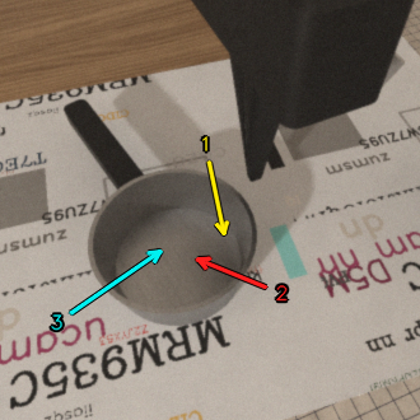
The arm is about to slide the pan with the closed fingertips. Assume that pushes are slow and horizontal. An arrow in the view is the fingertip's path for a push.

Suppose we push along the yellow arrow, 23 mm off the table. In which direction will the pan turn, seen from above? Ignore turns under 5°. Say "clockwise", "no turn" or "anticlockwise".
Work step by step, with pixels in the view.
The push goes from (209, 162) to (223, 233).
In the view, it goes mostly down.
The center of mass is at (170, 242). Projected to the push's height, it's at (169, 238).
The push's line passes right of the center of mass.
Pushing down, right of the center of mass, turns it clockwise.
Answer: clockwise
